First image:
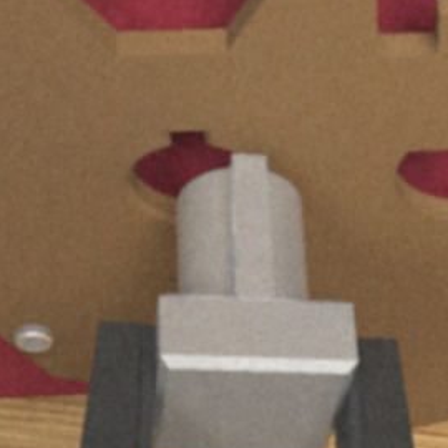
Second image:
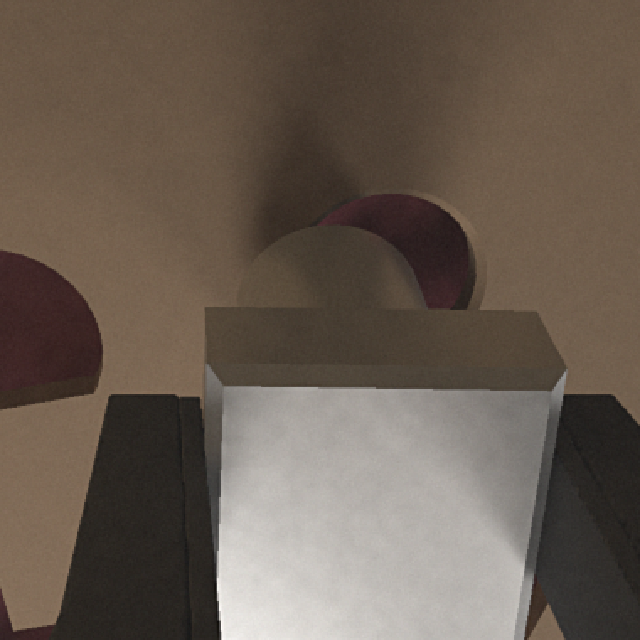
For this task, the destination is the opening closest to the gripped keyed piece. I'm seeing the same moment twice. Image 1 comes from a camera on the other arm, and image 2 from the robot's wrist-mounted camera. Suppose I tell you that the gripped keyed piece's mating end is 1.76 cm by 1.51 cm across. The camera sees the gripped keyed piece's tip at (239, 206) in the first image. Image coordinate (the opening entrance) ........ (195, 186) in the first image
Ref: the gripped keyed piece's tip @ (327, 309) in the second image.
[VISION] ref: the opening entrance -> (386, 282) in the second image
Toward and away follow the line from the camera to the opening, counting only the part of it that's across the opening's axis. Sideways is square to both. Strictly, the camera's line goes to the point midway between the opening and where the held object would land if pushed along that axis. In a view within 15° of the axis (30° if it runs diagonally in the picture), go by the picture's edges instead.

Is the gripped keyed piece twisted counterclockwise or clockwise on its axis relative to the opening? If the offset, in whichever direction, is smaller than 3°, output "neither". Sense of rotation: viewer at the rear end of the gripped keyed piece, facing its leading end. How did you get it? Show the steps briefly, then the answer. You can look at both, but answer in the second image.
Across its leading end, its midline runs from (236, 308) to (419, 310)
Matched to the opening, that would run from (237, 324) to (419, 294)
So it's rolled about 11° clockwise
So: Clockwise

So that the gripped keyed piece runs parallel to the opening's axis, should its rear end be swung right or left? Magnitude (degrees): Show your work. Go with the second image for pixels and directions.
Leading end at (327, 309)
20 mm back along its center line: (356, 441)
If it were straight, that would be at (364, 435)
The difference has a component of 9.6 px left
At about 14.76 px/mm, that's 9.6 / 14.76 = 0.7 mm
Its rear end leans asin(0.7 / 20) = 2° that way, so its leading end points right
So: Right, 2°

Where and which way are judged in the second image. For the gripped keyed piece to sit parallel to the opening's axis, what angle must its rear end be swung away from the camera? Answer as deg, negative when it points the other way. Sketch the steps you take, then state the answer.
Leading end at (327, 309)
20 mm back along its center line: (356, 441)
If it were straight, that would be at (364, 435)
The difference has a component of 3.9 px farther from the camera
At about 12.6 px/mm, that's 3.9 / 12.6 = 0.3 mm
Its rear end leans asin(0.3 / 20) = 1° that way, so its leading end points closer to the camera
So: -1

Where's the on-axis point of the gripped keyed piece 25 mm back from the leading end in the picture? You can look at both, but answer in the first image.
(247, 381)

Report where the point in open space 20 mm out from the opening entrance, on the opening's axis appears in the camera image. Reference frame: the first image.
(194, 324)

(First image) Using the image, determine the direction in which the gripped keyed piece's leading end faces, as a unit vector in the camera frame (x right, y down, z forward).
[-0.12, -0.86, 0.50]

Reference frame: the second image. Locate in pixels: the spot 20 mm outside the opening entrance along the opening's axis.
(433, 399)

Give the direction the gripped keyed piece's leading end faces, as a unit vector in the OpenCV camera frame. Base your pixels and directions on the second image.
[0.03, -0.43, 0.90]

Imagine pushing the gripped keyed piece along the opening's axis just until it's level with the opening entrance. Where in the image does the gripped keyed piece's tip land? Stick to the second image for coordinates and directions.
(322, 293)

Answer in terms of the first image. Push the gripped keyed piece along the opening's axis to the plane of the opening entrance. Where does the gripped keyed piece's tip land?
(239, 185)
